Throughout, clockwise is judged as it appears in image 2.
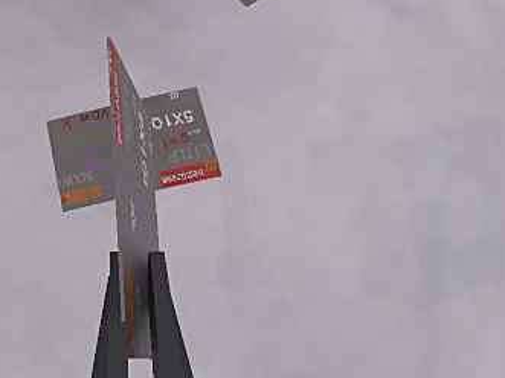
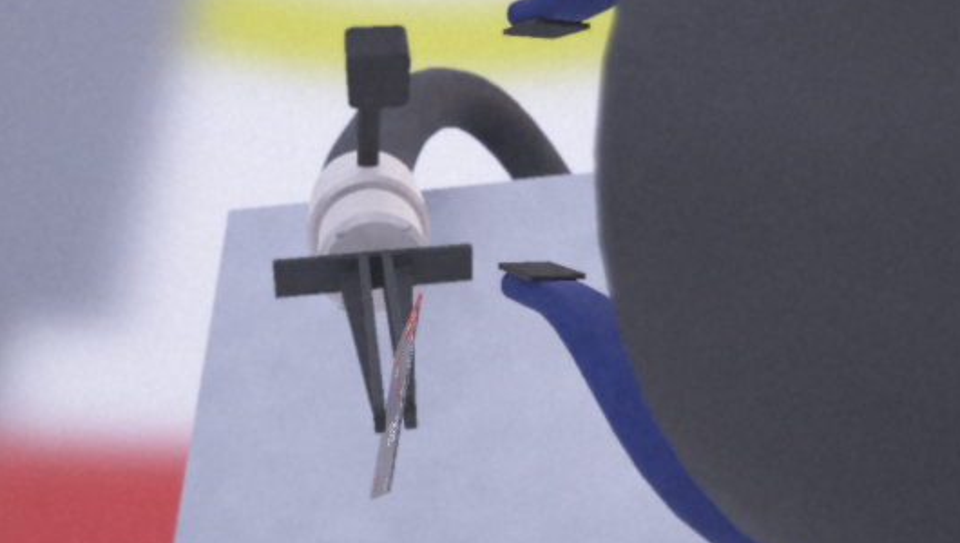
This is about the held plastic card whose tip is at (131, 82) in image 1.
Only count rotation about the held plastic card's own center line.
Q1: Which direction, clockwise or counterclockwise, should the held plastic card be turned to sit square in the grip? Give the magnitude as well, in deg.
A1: 15° counterclockwise
